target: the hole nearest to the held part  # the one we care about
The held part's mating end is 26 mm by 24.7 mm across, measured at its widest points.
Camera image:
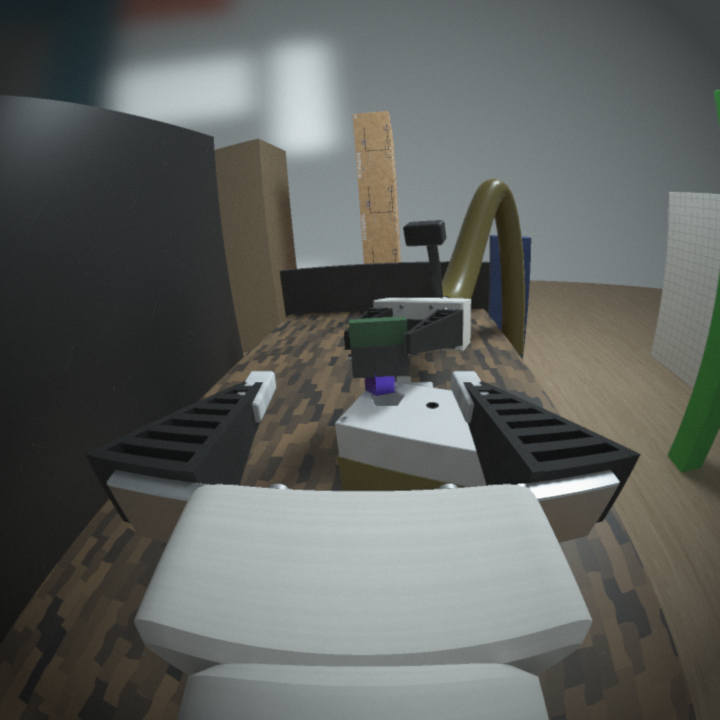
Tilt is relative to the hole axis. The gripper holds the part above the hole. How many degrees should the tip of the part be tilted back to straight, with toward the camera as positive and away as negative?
-7°
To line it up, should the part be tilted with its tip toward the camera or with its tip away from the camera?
Tilt it 7° with its tip away from the camera.
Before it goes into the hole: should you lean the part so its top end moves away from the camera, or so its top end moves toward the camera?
toward
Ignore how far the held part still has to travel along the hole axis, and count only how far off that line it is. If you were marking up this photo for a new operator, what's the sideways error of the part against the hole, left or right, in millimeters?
Left, 5.0 mm
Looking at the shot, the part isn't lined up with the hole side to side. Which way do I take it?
Right
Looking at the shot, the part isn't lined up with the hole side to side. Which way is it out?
Left
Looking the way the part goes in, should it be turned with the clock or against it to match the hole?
With it
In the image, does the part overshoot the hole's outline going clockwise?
No.
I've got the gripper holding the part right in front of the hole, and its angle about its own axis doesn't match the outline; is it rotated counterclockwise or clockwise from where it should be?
It's rotated 25° counterclockwise from where it should be.
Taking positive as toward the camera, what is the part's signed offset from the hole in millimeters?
-11.0 mm
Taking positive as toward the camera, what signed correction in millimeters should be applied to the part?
+11.0 mm
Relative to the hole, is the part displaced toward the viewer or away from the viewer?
Away from the viewer
